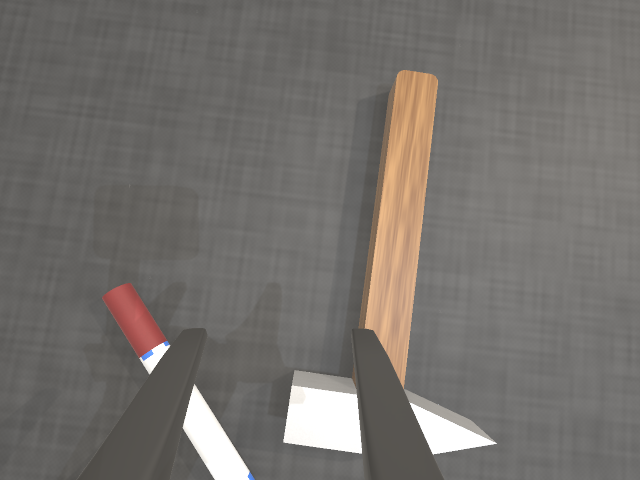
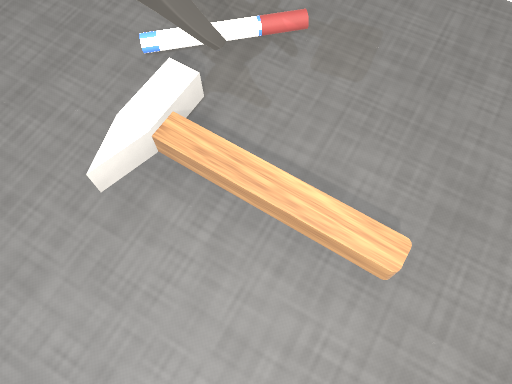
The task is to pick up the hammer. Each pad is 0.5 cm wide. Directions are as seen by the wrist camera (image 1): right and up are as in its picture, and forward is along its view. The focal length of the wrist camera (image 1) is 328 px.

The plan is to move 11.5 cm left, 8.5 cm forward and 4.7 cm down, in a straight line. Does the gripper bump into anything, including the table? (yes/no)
yes
